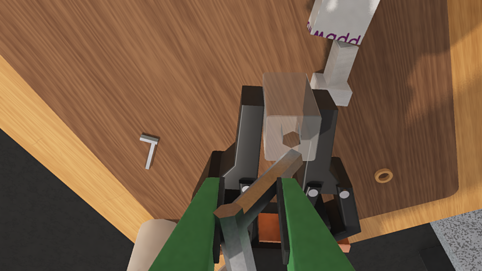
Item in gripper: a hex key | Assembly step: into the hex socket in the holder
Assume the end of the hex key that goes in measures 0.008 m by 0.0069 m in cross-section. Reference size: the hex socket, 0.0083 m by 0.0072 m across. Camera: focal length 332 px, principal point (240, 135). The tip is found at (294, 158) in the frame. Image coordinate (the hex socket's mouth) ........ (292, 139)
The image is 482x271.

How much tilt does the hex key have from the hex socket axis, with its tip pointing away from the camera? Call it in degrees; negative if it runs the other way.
19

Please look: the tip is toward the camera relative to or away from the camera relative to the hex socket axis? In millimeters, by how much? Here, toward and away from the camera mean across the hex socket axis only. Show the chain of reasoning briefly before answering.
Tip at (294, 158), hex socket at (292, 139)
Gap along the axis ≈ 9.5 mm
Pushed straight in, it lands at (291, 143)
Its miss has a component of 3.2 px away from the camera
Scale that way ≈ 2.02 px/mm
Offset = 3.2 / 2.02 = 1.6 mm
=> Away, 1.6 mm

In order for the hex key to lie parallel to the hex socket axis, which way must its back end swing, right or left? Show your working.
Tip at (294, 158)
30 mm back along its center line: (257, 196)
If it were straight, that would be at (305, 220)
The difference has a component of 42.6 px left
At about 3.32 px/mm, that's 42.6 / 3.32 = 12.8 mm
Its back end leans asin(12.8 / 30) = 25° that way, so its tip points right
=> Right

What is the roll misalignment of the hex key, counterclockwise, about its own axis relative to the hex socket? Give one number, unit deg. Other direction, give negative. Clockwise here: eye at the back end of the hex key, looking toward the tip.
16
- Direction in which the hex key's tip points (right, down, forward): [0.50, -0.33, 0.80]
